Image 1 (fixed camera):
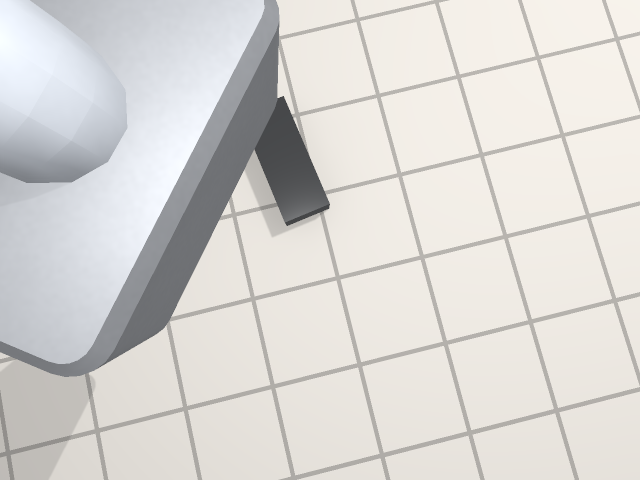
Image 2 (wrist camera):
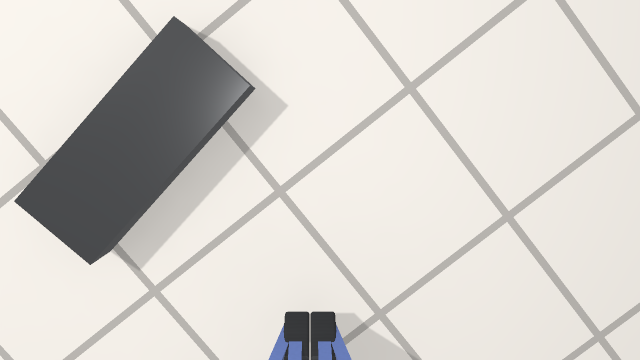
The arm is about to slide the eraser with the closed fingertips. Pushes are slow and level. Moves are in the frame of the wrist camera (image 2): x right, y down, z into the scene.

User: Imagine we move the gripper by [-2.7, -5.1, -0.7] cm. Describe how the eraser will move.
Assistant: It slides, and turns counterclockwise by about 25° (seen from above).
